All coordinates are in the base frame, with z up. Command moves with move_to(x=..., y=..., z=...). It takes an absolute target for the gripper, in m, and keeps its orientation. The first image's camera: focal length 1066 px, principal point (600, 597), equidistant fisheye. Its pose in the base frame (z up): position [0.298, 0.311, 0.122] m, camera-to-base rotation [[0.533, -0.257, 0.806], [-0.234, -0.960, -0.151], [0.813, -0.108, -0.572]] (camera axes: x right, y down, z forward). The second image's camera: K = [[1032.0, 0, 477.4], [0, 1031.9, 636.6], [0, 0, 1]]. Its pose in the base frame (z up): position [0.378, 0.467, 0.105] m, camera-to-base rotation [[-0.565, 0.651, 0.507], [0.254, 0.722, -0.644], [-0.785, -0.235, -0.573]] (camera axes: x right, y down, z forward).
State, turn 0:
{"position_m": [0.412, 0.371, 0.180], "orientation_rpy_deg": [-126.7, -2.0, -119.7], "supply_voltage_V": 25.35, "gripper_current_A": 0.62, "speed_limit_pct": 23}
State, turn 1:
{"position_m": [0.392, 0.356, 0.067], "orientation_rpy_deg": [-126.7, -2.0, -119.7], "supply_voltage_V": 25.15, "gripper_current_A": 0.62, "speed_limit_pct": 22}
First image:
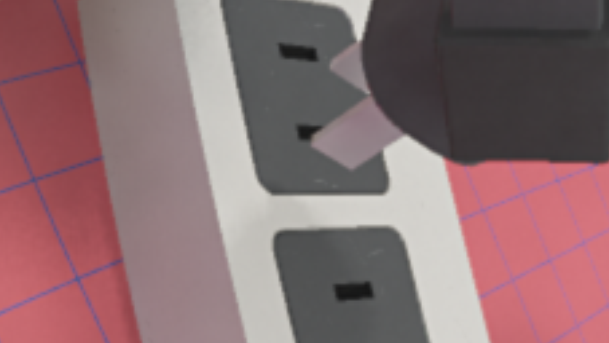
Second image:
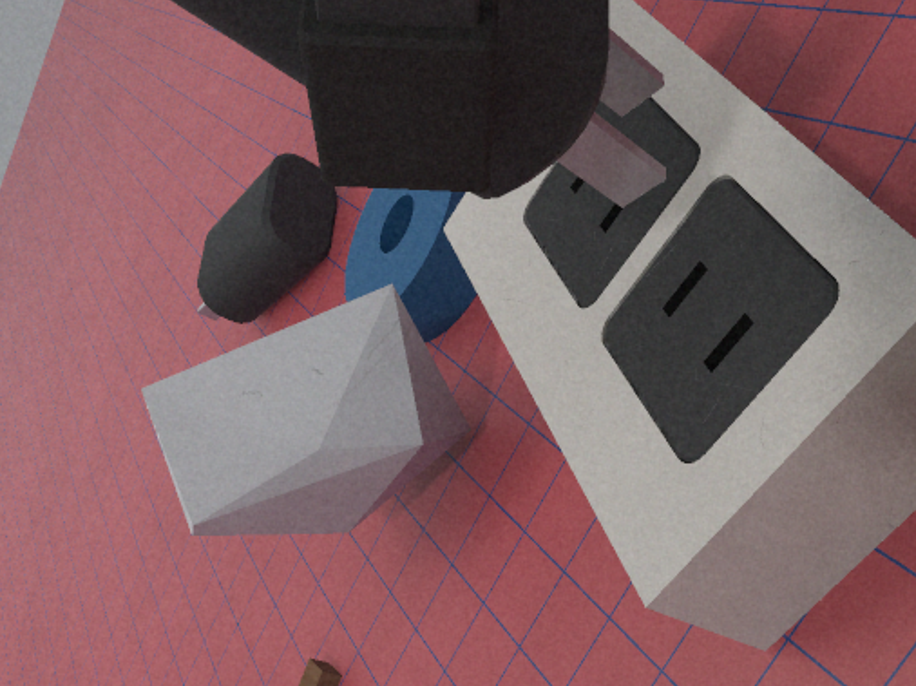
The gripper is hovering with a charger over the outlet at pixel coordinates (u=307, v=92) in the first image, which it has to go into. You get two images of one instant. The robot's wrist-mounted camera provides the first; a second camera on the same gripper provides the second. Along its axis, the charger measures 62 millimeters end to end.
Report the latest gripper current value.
0.62 A
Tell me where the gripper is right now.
[0.392, 0.356, 0.067]
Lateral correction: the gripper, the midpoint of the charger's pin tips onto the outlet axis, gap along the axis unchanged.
move_to(x=0.402, y=0.367, z=0.067)
